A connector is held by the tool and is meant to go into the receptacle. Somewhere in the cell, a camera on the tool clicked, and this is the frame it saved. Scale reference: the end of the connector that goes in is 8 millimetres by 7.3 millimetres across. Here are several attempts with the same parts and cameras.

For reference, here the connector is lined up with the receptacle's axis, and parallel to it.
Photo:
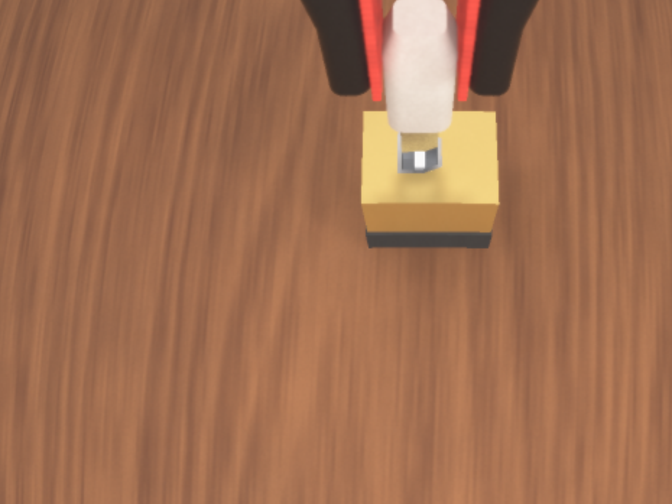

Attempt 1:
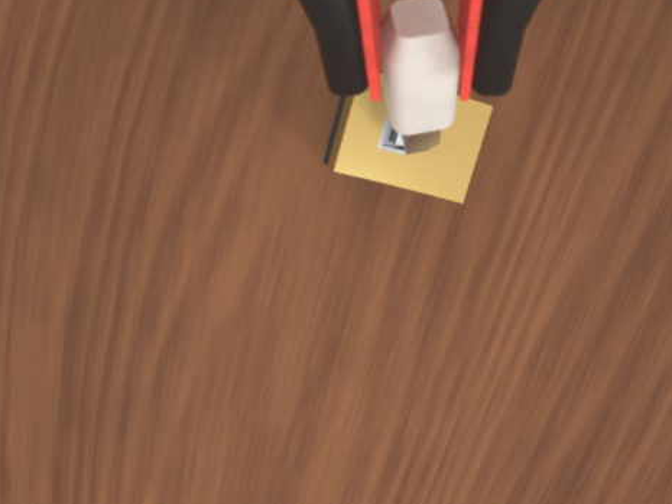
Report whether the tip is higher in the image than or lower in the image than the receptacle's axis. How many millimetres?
lower, 0.8 mm
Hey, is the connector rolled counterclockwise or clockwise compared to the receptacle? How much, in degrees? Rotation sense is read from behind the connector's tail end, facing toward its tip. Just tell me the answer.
counterclockwise, 25°
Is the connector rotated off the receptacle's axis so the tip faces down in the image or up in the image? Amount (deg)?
down, 31°
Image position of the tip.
[419, 135]
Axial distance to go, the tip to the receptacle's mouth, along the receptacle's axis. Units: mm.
Hard to tell from nearly end-on: about 0 to 13 mm. A side view would help.

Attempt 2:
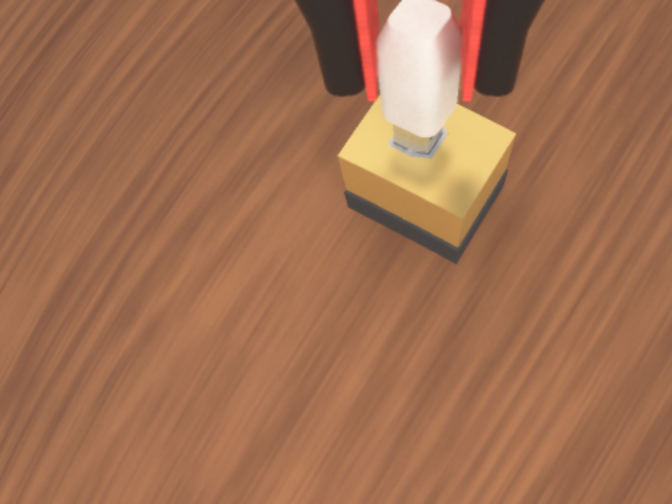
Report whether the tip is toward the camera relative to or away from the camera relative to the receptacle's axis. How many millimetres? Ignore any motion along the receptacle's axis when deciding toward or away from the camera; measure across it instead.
0.0 mm
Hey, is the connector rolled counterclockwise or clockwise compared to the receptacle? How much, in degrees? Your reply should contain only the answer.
0°
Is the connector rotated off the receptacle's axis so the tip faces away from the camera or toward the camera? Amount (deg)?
0°
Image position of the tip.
[419, 135]
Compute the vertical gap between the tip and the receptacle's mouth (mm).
0.2 mm

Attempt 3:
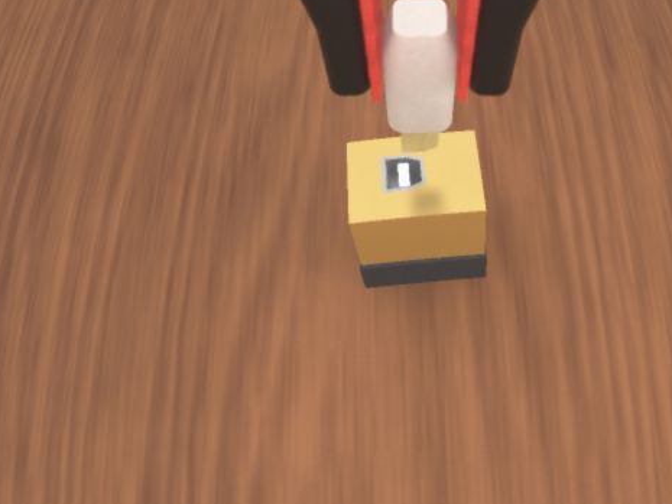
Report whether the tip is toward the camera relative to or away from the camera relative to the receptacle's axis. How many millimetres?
away, 0.2 mm
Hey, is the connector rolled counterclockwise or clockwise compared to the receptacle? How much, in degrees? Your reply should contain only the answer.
clockwise, 4°
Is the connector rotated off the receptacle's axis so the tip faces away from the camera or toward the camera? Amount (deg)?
away, 13°
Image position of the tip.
[419, 135]
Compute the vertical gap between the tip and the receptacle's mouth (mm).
11.8 mm

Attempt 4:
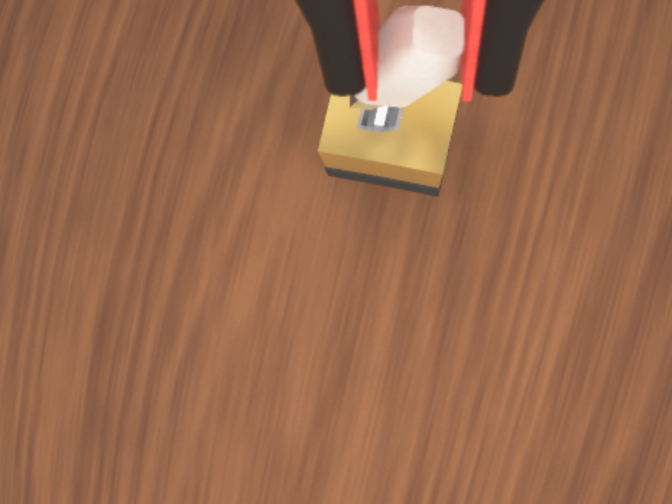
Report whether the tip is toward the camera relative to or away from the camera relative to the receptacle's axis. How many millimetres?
toward, 0.3 mm
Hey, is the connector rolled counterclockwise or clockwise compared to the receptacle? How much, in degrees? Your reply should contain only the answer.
counterclockwise, 10°
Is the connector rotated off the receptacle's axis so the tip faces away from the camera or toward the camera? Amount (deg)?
away, 6°
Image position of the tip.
[367, 91]
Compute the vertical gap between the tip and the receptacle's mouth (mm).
17.4 mm

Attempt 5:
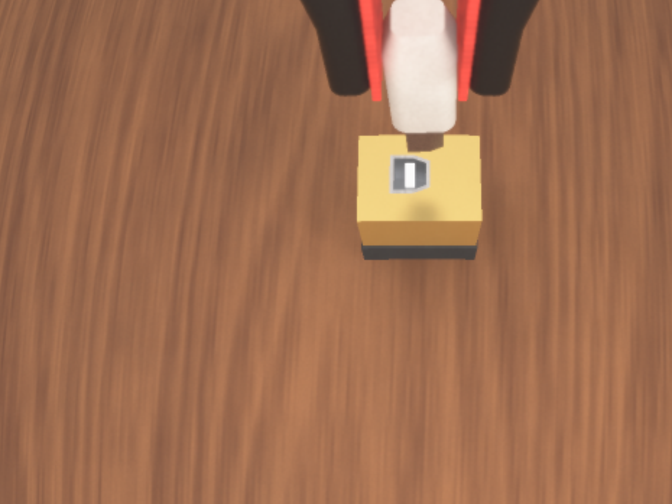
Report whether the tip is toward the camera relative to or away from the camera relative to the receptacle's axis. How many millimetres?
toward, 1.7 mm
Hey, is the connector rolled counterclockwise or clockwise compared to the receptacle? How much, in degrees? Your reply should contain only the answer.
0°
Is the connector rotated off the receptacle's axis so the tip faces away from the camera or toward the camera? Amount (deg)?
0°
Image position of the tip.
[425, 135]
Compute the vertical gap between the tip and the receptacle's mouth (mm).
23.2 mm

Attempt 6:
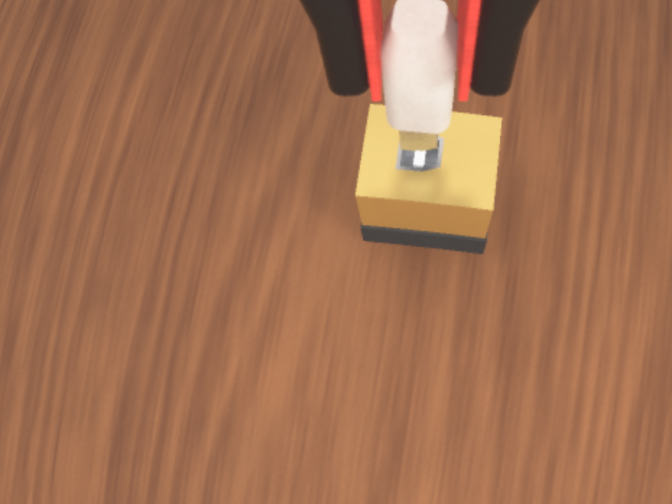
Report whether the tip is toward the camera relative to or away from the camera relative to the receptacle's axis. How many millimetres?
away, 0.2 mm
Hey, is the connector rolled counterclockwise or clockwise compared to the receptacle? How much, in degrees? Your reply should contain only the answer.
0°
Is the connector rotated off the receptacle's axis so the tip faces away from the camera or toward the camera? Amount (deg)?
0°
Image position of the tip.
[420, 134]
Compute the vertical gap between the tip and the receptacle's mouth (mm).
7.1 mm

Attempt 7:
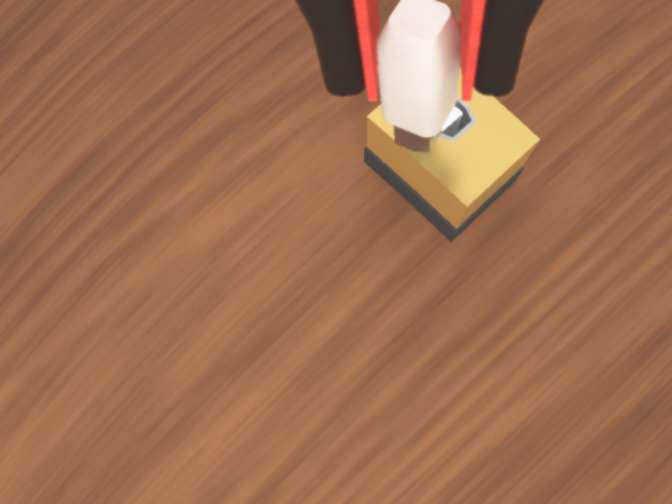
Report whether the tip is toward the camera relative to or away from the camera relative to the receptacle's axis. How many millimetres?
toward, 6.9 mm
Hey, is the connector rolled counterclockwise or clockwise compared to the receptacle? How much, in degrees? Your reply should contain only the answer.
counterclockwise, 18°
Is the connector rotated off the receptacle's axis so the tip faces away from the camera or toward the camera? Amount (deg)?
toward, 4°
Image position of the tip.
[419, 135]
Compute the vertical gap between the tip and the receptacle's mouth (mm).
2.8 mm
